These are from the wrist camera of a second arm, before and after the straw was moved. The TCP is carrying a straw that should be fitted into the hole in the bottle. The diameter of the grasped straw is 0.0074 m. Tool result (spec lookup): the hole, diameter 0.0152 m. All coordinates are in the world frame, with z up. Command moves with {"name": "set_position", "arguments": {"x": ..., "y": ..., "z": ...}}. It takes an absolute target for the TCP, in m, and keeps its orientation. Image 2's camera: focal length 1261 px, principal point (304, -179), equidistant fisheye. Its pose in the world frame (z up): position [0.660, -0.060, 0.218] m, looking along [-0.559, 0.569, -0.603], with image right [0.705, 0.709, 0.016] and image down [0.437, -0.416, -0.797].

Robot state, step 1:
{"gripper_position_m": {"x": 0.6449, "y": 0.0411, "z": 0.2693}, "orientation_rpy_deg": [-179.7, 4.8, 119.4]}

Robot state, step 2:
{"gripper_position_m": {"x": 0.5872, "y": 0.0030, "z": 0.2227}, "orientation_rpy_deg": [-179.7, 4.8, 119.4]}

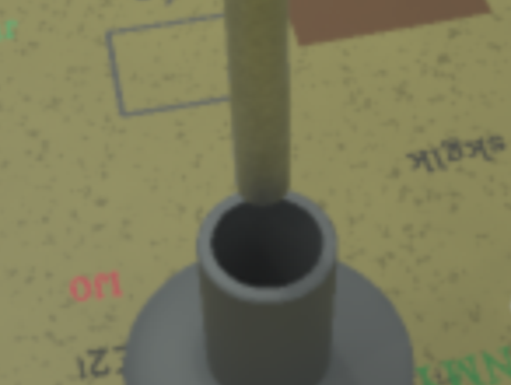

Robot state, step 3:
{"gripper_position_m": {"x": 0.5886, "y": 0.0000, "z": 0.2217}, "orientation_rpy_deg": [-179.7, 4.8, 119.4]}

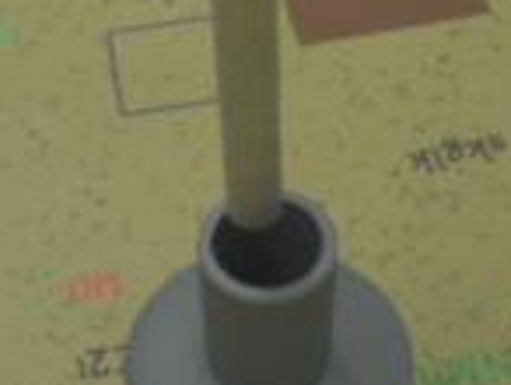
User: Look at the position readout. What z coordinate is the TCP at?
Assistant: 0.2217 m

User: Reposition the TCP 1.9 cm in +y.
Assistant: {"name": "set_position", "arguments": {"x": 0.5886, "y": 0.0190, "z": 0.2217}}
